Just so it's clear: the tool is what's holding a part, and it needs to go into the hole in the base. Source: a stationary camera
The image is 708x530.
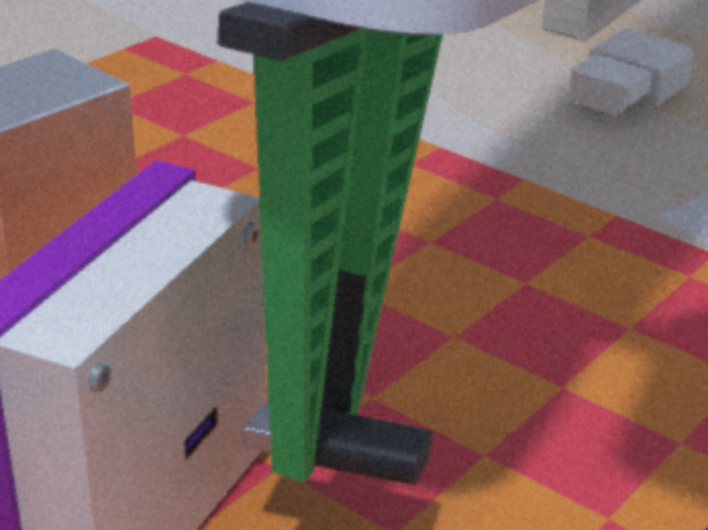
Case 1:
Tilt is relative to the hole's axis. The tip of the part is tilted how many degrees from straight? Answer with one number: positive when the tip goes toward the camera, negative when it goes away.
+6°
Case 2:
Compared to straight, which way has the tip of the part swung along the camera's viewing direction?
Toward the camera
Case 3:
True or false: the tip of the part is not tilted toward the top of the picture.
True
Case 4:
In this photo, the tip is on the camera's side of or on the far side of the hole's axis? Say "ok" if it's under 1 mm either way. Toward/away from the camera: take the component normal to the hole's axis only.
far side
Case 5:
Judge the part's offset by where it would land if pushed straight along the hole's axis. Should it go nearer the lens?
Yes
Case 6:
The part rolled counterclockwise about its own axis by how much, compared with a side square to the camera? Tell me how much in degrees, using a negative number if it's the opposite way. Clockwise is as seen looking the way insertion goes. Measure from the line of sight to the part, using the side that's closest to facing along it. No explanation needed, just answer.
30
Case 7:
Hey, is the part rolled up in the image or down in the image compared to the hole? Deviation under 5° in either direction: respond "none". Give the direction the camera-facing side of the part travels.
up
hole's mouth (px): [201, 432]
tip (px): [253, 424]
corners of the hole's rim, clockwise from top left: [216, 406], [217, 424], [185, 459], [184, 441]
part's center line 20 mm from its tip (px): [345, 442]
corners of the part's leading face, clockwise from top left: [264, 401], [263, 420], [242, 447], [243, 427]
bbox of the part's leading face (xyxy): [242, 401, 264, 447]
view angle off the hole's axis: 65°
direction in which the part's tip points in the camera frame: [-0.97, -0.16, 0.17]
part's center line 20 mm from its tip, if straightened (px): [340, 450]
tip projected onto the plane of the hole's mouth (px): [220, 414]
